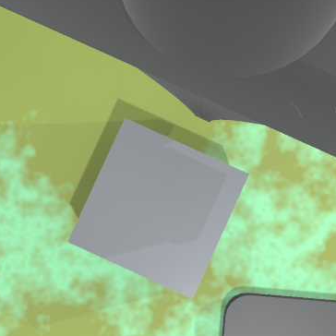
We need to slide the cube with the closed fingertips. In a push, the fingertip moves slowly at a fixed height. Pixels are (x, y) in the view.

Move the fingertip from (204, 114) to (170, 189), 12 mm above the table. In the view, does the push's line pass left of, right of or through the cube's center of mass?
Through it

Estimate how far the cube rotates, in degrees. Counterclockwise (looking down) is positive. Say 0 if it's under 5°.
0
